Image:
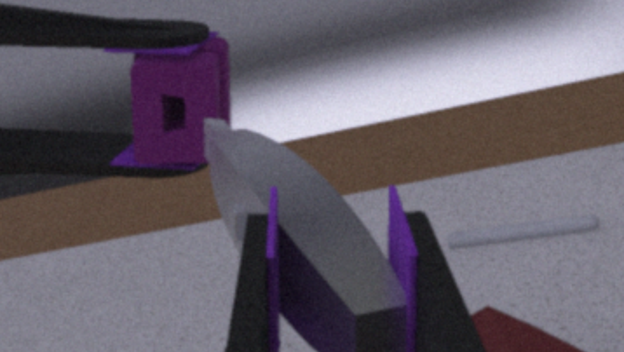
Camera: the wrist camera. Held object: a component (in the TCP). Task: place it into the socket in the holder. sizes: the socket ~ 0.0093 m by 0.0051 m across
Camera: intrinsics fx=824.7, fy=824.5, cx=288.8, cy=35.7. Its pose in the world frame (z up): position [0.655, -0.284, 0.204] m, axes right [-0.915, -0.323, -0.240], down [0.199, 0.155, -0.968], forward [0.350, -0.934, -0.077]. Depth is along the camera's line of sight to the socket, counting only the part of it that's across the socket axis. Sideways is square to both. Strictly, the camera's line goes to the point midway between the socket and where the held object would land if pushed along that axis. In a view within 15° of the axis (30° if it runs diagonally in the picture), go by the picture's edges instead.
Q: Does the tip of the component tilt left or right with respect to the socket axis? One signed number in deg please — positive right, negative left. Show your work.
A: Tip at (214, 135)
50 mm back along its center line: (298, 239)
If it were straight, that would be at (181, 247)
The difference has a component of 108.1 px right
At about 7.0 px/mm, that's 108.1 / 7.0 = 15.4 mm
Its rear end leans asin(15.4 / 50) = 18° that way, so its tip points left
=> -18
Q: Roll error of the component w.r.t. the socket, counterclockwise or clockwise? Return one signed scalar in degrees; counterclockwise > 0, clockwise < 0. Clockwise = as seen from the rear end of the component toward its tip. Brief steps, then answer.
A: Across its tip, its midline runs from (204, 136) to (223, 134)
Matched to the socket, that would run from (204, 136) to (223, 134)
So it's rolled about 0°
=> 0
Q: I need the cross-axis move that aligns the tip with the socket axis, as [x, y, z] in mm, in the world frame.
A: [9.9, 3.4, 1.6]
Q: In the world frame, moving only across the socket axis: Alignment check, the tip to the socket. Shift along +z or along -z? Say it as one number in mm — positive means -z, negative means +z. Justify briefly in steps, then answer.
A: Move right ≈ -9.5 mm, along [-0.75, -0.31, -0.58]
Move farther from the camera ≈ 4.8 mm, along [0.58, 0.09, -0.81]
z: -9.5 × -0.58 + 4.8 × -0.81 = 1.6 mm
=> -1.6
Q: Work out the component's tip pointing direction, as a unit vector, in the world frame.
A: [0.59, -0.79, 0.19]
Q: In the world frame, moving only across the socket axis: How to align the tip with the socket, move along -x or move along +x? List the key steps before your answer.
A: Move right ≈ -9.5 mm, along [-0.75, -0.31, -0.58]
Move farther from the camera ≈ 4.8 mm, along [0.58, 0.09, -0.81]
x: -9.5 × -0.75 + 4.8 × 0.58 = 9.9 mm
=> +x
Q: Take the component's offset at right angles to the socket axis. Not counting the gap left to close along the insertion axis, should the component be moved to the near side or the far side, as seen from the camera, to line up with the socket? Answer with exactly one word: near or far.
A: far
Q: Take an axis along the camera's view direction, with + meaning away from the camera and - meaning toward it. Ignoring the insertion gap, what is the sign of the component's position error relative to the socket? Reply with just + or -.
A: -
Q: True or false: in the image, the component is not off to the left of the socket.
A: True
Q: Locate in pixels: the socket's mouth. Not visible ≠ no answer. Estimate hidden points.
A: (174, 114)
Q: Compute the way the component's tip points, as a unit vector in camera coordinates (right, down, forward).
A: [-0.33, -0.19, 0.93]
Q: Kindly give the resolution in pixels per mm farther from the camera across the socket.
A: 4.3
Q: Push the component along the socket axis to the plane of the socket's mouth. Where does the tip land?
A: (221, 110)
